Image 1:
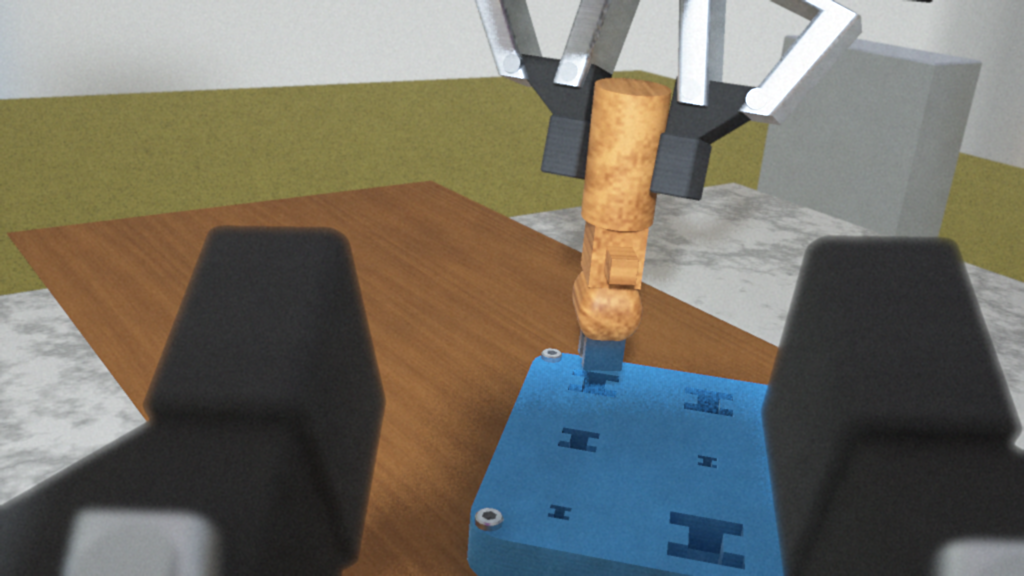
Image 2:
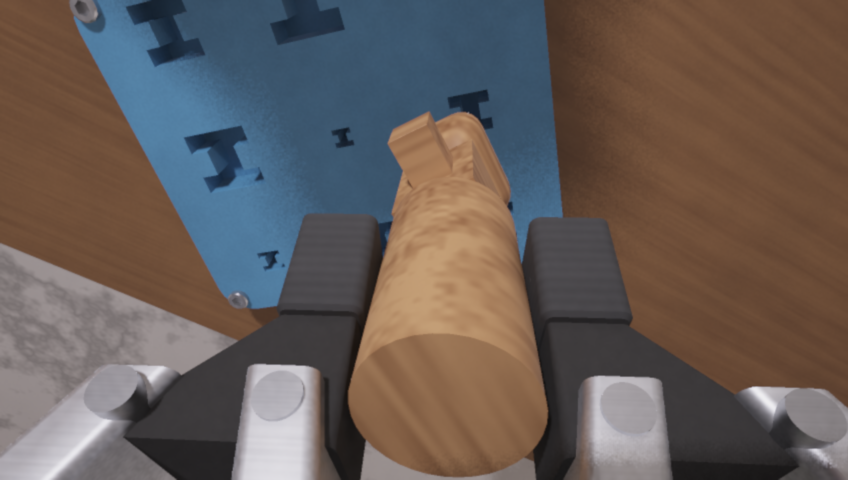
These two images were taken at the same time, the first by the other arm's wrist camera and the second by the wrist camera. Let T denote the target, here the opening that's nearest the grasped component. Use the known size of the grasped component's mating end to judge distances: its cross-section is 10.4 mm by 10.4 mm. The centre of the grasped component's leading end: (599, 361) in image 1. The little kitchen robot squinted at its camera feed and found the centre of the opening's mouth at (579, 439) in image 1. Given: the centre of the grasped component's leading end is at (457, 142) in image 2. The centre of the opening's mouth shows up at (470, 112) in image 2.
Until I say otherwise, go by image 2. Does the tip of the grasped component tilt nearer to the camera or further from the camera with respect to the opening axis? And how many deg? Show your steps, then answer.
If it were straight, the grasped component would be seen about 21° from end-on
It's seen about 19° from end-on
Its rear end leans 21 - 19 = 2° nearer to the camera, so its tip points further from the camera
So: 2° further
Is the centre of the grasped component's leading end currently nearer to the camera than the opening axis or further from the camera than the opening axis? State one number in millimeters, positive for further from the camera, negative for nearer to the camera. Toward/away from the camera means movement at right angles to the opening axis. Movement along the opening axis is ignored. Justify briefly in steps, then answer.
Image 2: tip at (457, 142), opening at (470, 112)
Image 1: tip at (599, 361), opening at (579, 439)
Let g be the gap along the axis, d the offset away from image 2's camera, and s the offset to the right in image 2
s ≈ -3.4 mm
In image 2 it looks 6.2 mm out along the axis: 0.31 g + 0.95 d + 0.04 s = 6.2
In image 1 it looks 21.3 mm out along the axis: 0.86 g + 0.5 d + 0.11 s = 21.3
Solving: g = 26.3 mm, d = -1.9 mm
So: -1.9
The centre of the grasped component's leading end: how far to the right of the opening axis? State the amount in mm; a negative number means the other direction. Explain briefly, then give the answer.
Tip at (457, 142), opening at (470, 112)
Gap along the axis ≈ 26.3 mm
Pushed straight in, it lands at (457, 106)
Its miss has a component of 12.9 px to the left
Scale that way ≈ 3.76 px/mm
Offset = 12.9 / 3.76 = 3.4 mm
So: -3.4
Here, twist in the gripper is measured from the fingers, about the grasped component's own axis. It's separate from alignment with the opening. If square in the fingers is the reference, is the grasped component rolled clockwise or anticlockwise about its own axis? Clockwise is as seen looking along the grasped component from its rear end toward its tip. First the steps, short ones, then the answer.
Across its tip, its midline runs from (437, 152) to (477, 133)
Square in the fingers, that would run from (434, 142) to (479, 143)
So it's rolled about 27° anticlockwise
So: Anticlockwise
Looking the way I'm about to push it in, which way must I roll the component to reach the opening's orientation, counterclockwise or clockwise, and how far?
Clockwise, 15°.
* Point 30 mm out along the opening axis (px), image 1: (590, 344)
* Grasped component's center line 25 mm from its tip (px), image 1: (609, 277)
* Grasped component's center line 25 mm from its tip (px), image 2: (455, 190)
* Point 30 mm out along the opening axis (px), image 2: (473, 157)
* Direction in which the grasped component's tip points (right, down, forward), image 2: [0.07, -0.50, 0.86]
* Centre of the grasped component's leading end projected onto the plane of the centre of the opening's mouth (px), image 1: (588, 445)
